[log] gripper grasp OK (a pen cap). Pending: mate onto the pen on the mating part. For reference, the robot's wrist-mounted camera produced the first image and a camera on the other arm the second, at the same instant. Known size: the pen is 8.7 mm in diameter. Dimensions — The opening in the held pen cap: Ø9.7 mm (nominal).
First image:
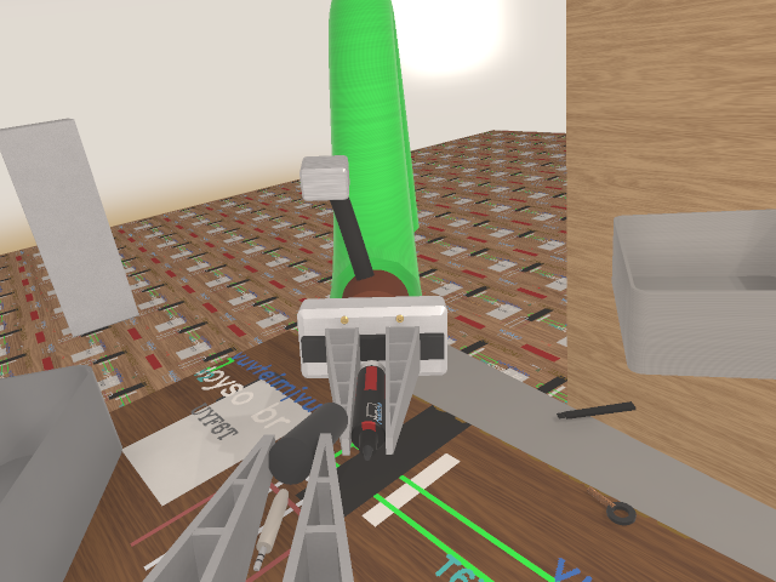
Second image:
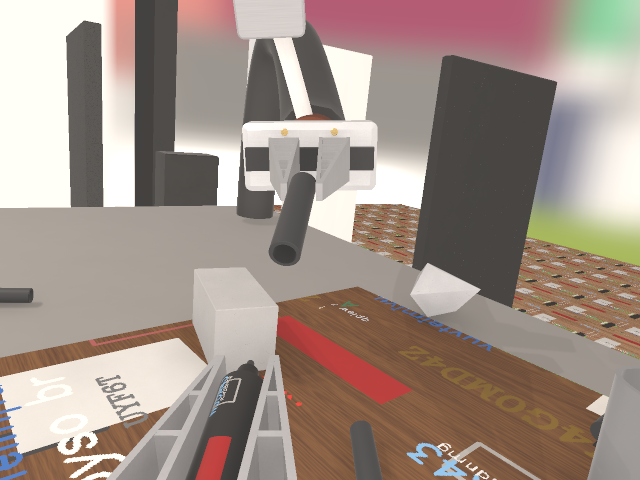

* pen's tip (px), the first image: x=367, y=458
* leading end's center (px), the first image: x=331, y=419
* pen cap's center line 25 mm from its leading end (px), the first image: x=315, y=435
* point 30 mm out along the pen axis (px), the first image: x=364, y=504
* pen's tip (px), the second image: x=250, y=362
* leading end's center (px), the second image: x=284, y=254
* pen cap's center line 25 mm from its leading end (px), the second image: x=294, y=218
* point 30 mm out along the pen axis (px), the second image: x=261, y=323
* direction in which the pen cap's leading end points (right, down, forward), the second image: [-0.11, 0.60, -0.79]
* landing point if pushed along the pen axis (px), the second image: x=278, y=278
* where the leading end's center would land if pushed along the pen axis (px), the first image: x=336, y=388

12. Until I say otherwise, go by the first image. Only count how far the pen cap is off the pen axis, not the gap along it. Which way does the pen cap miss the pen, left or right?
left

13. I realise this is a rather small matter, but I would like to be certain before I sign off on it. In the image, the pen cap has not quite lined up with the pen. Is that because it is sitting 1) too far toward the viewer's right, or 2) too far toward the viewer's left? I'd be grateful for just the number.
2

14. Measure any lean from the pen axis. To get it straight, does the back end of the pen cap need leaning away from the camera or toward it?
Away from the camera

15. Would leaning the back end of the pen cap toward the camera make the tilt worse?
Yes

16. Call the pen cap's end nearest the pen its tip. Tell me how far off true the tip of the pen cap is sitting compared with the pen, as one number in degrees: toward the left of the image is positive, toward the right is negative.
-8°

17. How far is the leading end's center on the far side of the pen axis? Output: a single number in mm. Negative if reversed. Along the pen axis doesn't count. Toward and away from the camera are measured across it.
-32
